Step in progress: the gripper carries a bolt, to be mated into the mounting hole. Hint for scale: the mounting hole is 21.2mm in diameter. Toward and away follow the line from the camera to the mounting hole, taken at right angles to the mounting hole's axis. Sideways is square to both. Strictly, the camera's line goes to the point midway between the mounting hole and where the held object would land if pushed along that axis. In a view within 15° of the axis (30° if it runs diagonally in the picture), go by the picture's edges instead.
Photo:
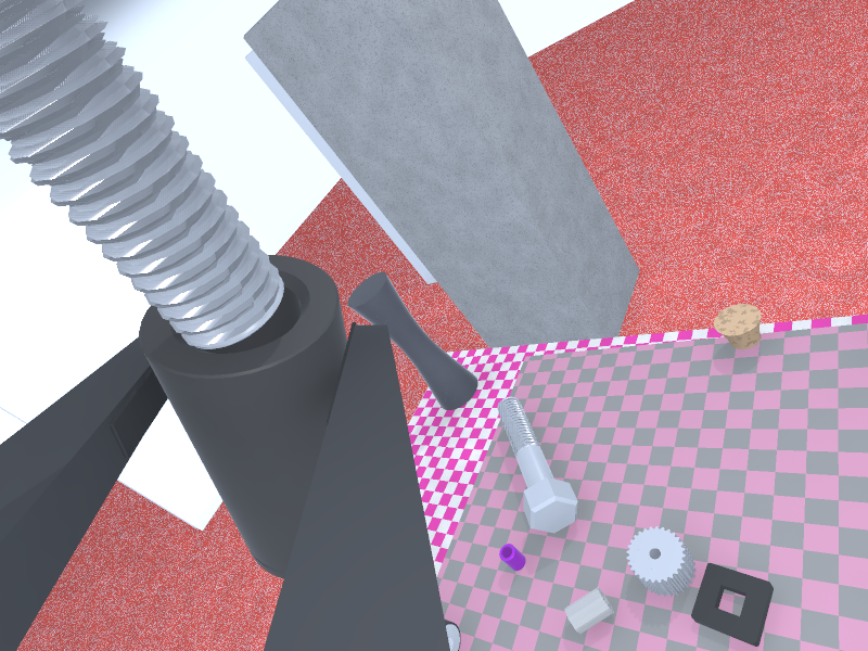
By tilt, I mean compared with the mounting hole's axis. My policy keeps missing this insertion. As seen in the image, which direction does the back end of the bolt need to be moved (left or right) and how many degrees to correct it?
Right, 16.5 degrees
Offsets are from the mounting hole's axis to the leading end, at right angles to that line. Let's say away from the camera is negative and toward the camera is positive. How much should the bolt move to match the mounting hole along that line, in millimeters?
-4.0 mm
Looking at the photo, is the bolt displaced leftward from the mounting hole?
Yes
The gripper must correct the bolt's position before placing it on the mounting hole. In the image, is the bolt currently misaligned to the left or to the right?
To the left
